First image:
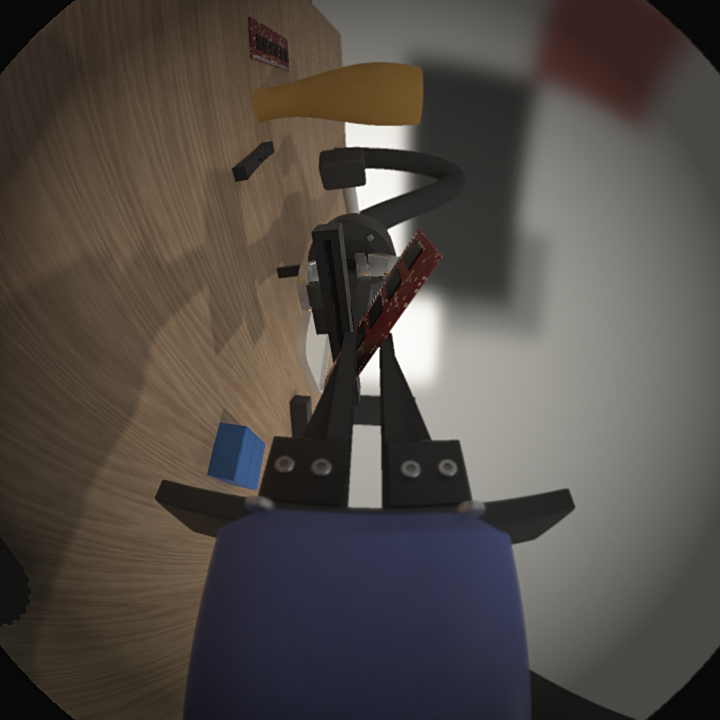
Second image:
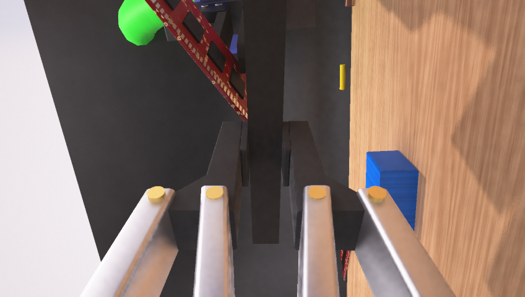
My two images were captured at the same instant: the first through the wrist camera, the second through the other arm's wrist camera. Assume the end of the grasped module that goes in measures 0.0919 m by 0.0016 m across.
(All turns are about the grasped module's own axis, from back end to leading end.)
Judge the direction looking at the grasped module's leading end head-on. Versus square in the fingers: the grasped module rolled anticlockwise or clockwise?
anticlockwise

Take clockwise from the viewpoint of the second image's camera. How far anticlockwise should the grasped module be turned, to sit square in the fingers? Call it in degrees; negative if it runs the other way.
-28

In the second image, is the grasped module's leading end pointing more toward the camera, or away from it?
toward

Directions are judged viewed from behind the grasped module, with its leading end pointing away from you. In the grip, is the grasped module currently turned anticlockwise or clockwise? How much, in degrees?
clockwise, 28°

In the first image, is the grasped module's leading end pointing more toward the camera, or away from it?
away
